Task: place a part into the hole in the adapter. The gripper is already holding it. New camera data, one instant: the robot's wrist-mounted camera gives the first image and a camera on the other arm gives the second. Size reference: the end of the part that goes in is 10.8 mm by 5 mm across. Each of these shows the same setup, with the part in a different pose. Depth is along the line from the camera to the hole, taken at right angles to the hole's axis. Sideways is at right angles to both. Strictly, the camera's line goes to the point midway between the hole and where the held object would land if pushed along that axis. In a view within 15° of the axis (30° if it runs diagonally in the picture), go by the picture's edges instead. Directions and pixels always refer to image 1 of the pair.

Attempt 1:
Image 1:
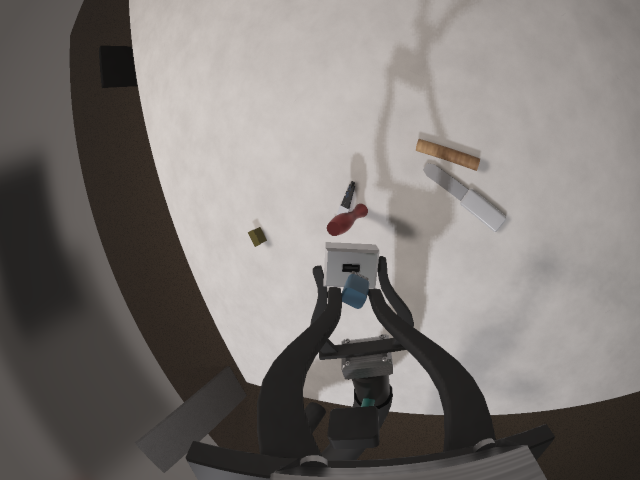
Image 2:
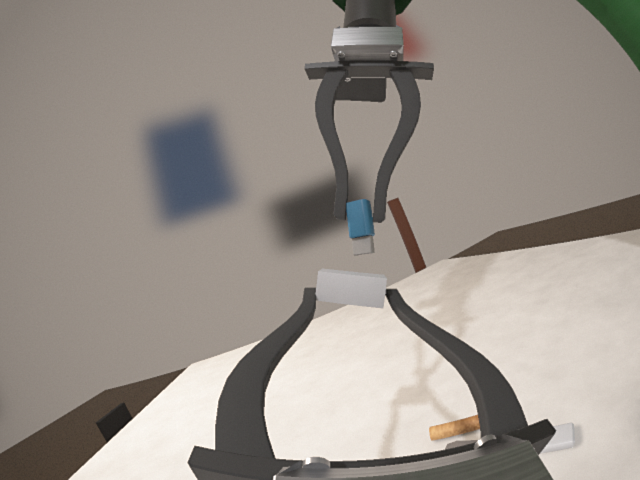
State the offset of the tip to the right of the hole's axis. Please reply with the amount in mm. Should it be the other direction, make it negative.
3.2

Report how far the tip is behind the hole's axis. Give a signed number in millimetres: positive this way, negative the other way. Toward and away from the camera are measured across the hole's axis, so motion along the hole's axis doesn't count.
3.5

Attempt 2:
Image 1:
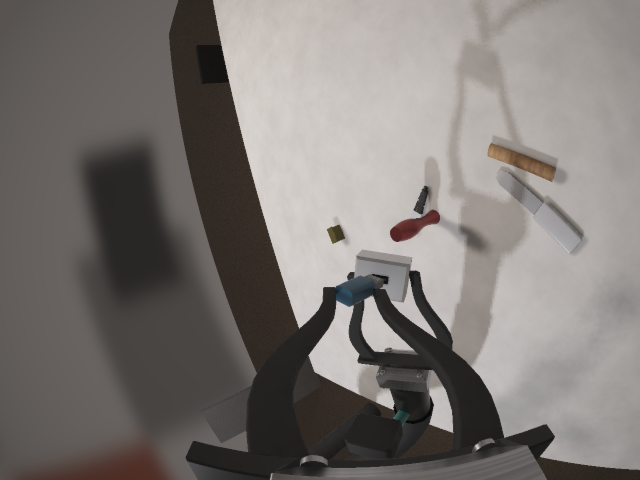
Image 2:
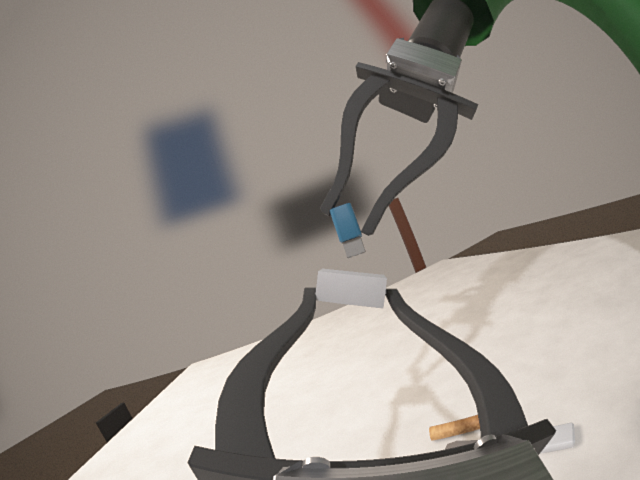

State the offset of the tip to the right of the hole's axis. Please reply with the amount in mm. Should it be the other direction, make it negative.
-1.4

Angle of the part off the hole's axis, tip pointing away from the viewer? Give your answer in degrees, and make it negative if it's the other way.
-11

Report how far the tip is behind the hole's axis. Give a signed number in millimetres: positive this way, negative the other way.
-2.5

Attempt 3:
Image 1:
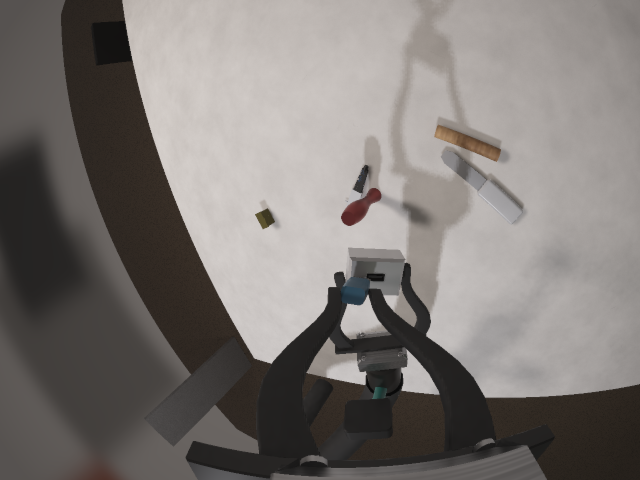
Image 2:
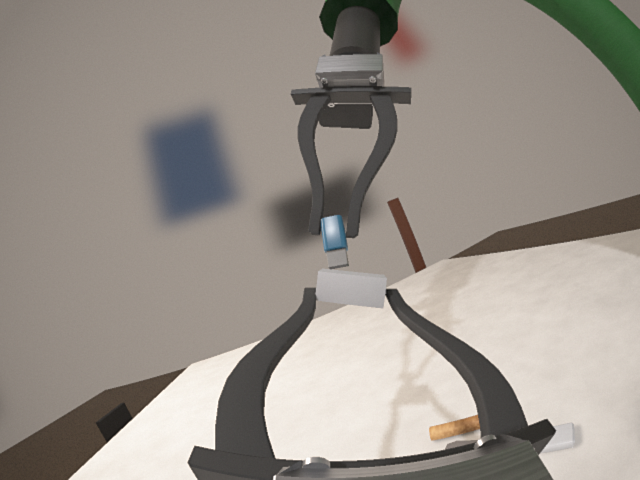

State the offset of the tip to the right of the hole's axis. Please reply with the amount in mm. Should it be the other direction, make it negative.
-9.1

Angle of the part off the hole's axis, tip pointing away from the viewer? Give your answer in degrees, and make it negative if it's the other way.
18

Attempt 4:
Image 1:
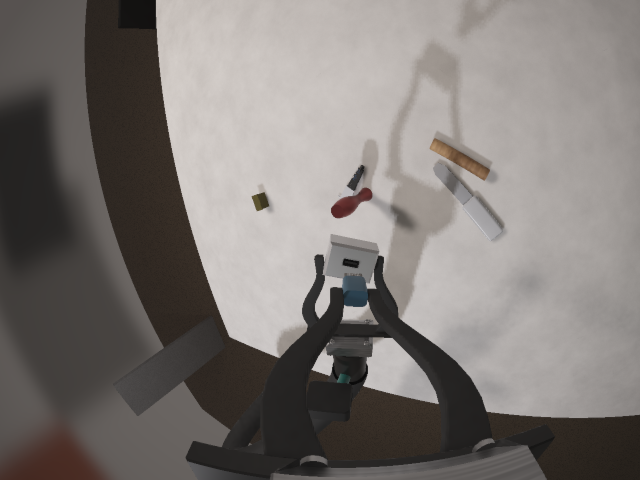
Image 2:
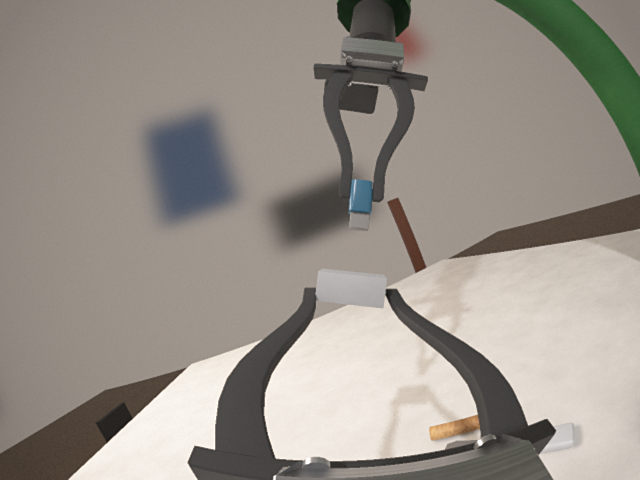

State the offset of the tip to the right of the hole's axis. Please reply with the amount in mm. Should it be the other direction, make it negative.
0.3

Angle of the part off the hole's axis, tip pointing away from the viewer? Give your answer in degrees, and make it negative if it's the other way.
6

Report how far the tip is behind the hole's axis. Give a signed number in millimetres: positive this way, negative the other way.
-2.7
